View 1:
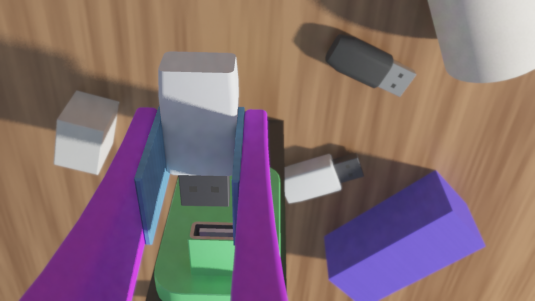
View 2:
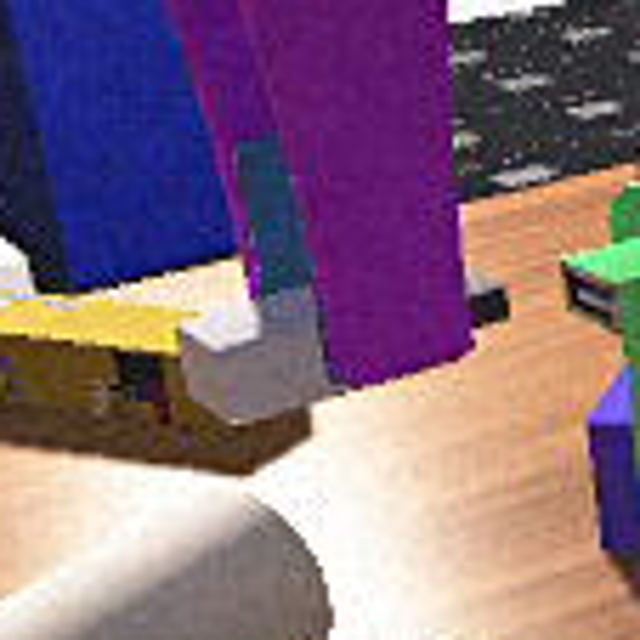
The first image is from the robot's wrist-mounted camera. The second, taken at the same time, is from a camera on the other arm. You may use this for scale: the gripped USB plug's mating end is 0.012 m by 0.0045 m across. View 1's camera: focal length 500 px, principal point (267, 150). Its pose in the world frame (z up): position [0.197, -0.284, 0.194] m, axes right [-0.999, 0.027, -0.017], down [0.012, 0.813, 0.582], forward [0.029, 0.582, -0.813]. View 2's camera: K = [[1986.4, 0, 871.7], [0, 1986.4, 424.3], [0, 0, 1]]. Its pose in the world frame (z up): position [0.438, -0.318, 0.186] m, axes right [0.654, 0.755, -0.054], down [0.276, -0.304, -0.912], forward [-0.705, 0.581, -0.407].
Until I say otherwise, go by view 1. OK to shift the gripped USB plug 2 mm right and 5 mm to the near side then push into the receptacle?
No. That move goes the wrong way. Move the gripped USB plug 2 mm right and 5 mm to the far side. Then push it straight in.
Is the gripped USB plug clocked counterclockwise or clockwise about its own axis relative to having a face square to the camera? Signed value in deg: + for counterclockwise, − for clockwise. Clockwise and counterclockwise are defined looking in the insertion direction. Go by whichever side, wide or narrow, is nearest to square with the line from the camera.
-8
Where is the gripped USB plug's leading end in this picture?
(205, 200)
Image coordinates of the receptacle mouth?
(216, 230)
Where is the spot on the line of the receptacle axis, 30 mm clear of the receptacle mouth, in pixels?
(211, 142)
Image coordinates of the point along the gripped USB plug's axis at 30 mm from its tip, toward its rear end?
(200, 97)
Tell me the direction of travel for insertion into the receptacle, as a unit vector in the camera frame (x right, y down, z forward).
[-0.02, 0.81, 0.58]
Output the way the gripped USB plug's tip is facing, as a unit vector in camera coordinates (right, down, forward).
[-0.03, 0.82, 0.58]
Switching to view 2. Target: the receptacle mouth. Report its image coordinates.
(590, 297)
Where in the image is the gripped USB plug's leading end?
(487, 292)
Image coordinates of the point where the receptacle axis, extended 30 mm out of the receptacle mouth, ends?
(389, 357)
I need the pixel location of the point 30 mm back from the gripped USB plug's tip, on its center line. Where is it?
(269, 355)
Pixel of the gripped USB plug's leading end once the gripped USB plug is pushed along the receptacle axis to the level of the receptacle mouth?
(591, 262)
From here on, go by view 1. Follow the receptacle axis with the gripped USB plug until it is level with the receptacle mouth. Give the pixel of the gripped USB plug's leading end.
(208, 244)
